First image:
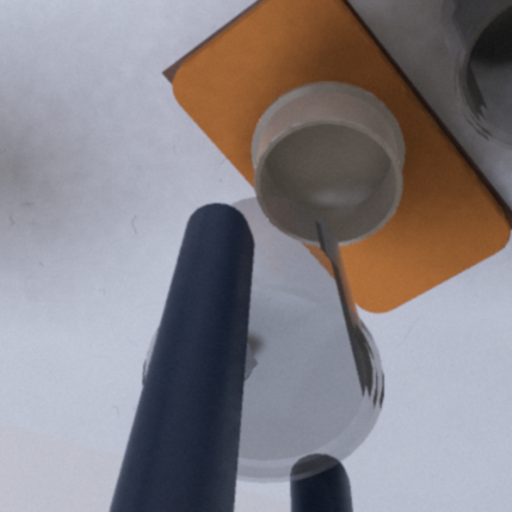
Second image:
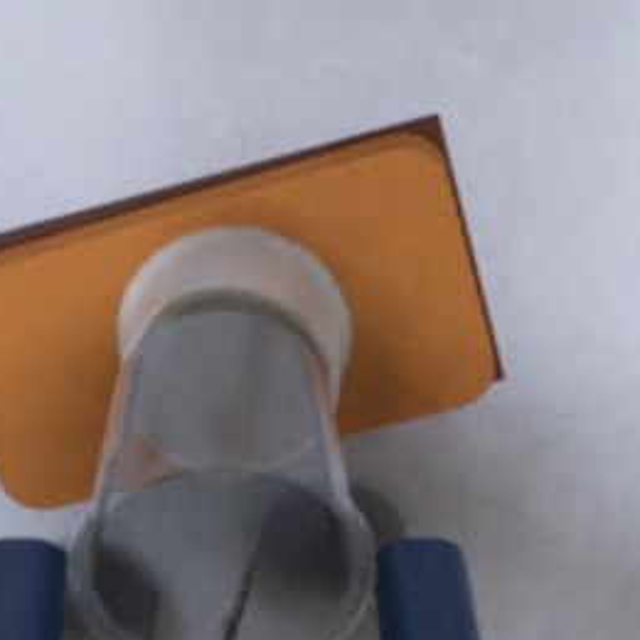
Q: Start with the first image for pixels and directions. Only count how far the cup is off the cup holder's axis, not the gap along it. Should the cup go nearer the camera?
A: Yes
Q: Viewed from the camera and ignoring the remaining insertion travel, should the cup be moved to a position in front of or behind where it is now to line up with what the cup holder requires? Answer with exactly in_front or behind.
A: in_front
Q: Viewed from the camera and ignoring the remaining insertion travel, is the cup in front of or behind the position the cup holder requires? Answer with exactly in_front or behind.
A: behind
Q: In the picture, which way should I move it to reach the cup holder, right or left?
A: right
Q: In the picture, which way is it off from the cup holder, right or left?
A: left
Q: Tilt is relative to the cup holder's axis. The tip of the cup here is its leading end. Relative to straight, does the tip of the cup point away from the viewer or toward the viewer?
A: away
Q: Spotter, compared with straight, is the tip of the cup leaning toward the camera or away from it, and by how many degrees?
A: Away from the camera, 4.9°
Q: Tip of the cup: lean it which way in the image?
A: Right
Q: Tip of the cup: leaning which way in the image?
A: Left
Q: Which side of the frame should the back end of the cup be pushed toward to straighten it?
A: Left
